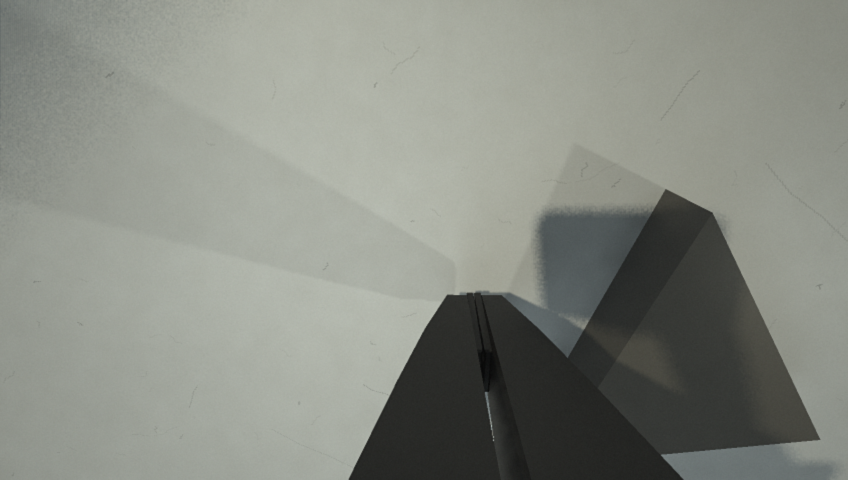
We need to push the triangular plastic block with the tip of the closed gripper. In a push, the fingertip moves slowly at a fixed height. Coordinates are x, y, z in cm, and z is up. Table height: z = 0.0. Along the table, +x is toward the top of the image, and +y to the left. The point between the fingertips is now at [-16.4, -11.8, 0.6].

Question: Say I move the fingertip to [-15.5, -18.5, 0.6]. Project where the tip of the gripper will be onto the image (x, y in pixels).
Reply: [768, 282]

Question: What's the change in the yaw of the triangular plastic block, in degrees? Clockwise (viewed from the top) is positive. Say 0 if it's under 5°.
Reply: 49
